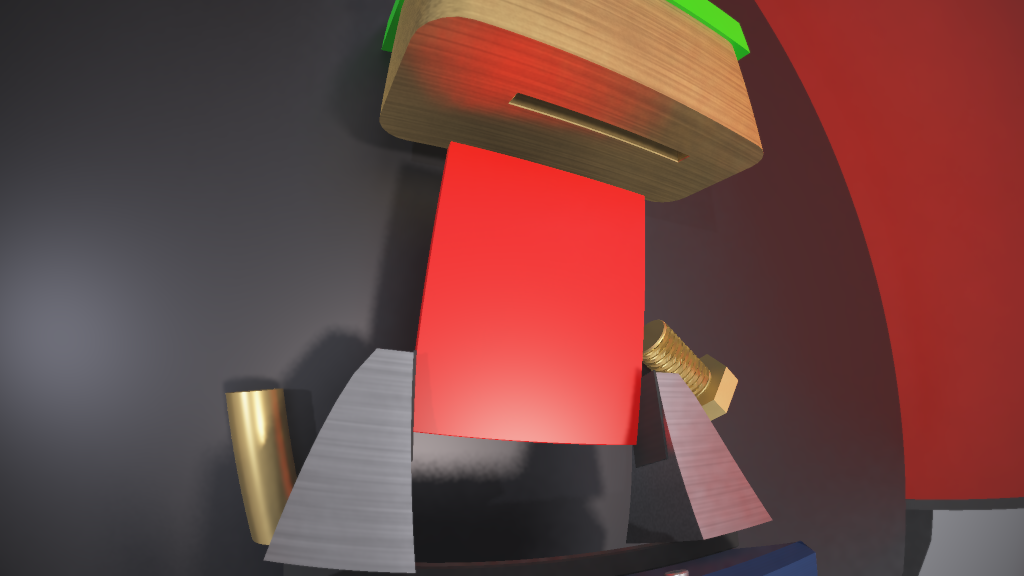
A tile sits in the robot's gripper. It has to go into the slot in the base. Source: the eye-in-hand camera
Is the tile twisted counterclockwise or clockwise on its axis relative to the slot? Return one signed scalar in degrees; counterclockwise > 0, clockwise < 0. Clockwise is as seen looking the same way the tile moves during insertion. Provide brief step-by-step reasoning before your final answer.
Across its leading end, its midline runs from [449, 144] to [640, 197]
Matched to the slot, that would run from [453, 137] to [633, 202]
So it's rolled about 7° counterclockwise
Final answer: 7
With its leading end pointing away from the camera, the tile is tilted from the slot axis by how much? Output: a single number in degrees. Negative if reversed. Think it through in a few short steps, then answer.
If it were straight, the tile would be seen about 62° from end-on
It's seen about 60° from end-on
Its rear end leans 62 - 60 = 2° towards the camera, so its leading end points away from the camera
Final answer: 2
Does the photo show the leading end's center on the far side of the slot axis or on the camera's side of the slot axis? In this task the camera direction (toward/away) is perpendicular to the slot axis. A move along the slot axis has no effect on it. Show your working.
Leading end at [552, 171], slot at [610, 130]
Gap along the axis ≈ 10.3 mm
Pushed straight in, it lands at [551, 140]
Its miss has a component of 7.1 px away from the camera
Scale that way ≈ 1.84 px/mm
Offset = 7.1 / 1.84 = 3.9 mm
Final answer: far side
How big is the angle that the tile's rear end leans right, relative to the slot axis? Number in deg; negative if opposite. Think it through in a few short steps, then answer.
Leading end at [552, 171]
50 mm back along its center line: [538, 350]
If it were straight, that would be at [556, 352]
The difference has a component of 16.3 px left
At about 4.01 px/mm, that's 16.3 / 4.01 = 4.1 mm
Its rear end leans asin(4.1 / 50) = 5° that way, so its leading end points right
Final answer: -5
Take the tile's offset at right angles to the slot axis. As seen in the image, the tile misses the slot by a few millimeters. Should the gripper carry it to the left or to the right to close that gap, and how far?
To the right, 16.8 mm
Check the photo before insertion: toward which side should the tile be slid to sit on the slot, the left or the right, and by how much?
The right, 16.8 mm
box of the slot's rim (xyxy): [509, 93, 688, 161]
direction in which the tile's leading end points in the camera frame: [0.10, -0.96, 0.25]
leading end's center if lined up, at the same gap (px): [613, 162]
